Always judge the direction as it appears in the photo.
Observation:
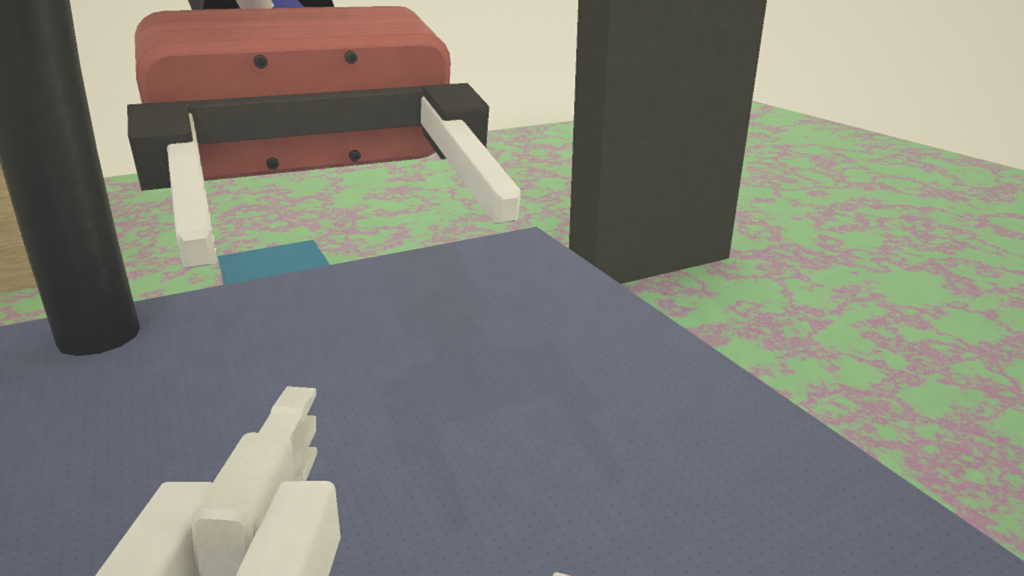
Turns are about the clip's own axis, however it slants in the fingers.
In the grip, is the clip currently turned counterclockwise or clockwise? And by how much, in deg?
5° clockwise
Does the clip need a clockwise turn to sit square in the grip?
no
